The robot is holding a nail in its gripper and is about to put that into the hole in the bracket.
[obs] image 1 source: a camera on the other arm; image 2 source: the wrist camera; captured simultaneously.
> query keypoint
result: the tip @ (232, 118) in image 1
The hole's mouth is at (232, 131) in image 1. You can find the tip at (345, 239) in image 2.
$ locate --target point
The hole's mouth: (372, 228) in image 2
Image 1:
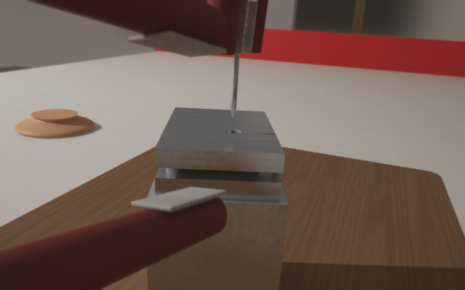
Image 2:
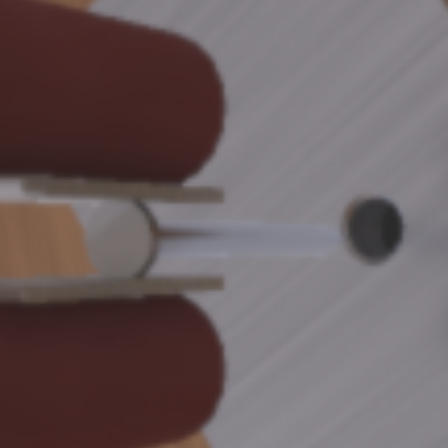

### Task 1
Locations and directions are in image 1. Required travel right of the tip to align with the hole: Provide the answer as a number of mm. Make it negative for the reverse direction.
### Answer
0.3

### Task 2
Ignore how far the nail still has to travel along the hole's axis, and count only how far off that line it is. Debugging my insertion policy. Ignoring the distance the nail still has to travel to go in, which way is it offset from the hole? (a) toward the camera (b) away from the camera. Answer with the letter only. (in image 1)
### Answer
a

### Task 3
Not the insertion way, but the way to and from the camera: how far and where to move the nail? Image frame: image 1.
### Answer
0.9 mm farther from the camera
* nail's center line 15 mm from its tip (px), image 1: (235, 78)
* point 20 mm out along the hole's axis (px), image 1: (235, 78)
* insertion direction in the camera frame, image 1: [-0.06, 0.95, 0.31]
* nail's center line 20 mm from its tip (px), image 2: (208, 239)
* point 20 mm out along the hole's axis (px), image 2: (247, 226)
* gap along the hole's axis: 5.4 mm
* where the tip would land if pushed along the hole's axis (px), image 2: (375, 239)
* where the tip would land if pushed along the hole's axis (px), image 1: (231, 131)
